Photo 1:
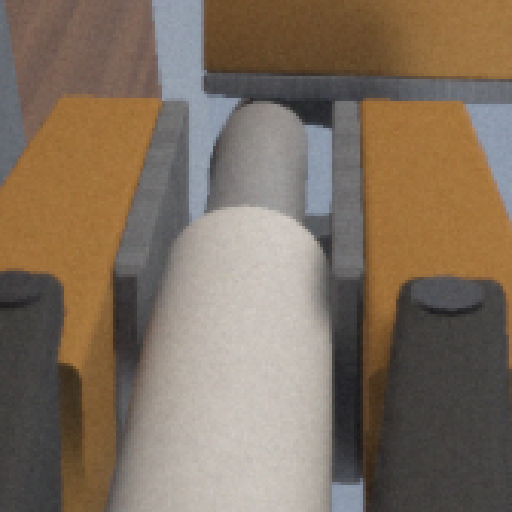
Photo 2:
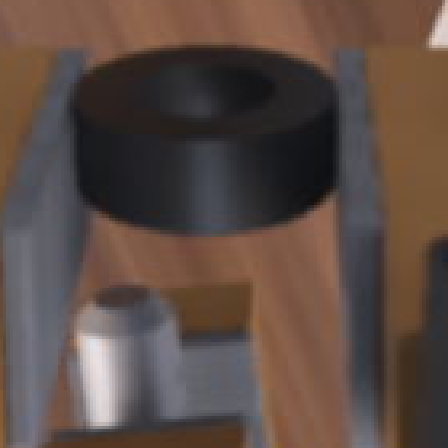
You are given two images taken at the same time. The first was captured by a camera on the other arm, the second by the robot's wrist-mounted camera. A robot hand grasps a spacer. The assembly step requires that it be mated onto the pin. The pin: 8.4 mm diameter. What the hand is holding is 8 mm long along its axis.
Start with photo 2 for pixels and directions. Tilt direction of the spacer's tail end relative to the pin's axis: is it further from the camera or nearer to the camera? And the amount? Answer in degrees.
nearer, 4°
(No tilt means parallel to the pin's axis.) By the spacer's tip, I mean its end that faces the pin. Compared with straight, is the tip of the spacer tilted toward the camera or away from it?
The tip is tilted 4° away from the camera.
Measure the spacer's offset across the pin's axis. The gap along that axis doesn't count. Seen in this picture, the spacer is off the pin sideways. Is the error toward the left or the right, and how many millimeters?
Toward the right, 8 mm
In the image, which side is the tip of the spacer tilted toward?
Left
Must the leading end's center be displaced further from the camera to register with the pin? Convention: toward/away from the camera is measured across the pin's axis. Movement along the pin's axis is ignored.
yes
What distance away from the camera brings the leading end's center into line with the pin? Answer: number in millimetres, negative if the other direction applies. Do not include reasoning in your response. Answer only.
5
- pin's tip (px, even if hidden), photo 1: [264, 137]
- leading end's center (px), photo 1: [310, 181]
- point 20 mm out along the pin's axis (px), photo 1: [272, 69]
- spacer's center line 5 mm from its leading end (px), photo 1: [313, 168]
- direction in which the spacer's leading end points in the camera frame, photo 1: [-0.09, 0.09, -0.99]
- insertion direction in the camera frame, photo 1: [-0.03, 0.20, -0.98]
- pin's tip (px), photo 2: [121, 296]
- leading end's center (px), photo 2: [205, 180]
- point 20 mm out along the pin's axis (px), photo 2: [87, 66]
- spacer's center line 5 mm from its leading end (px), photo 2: [204, 121]
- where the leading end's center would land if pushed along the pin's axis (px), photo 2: [223, 308]
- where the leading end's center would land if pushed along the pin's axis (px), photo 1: [308, 225]
